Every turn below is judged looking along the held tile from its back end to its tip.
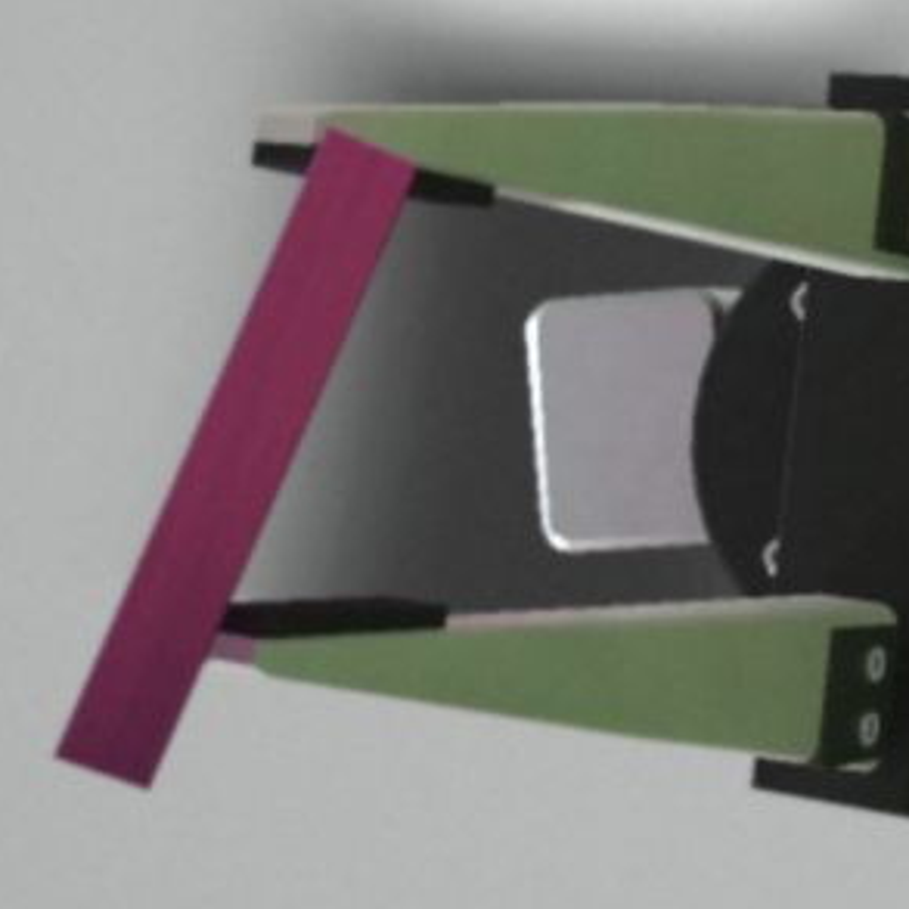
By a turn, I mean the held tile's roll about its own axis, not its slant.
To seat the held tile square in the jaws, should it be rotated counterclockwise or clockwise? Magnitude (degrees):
Clockwise, 16°
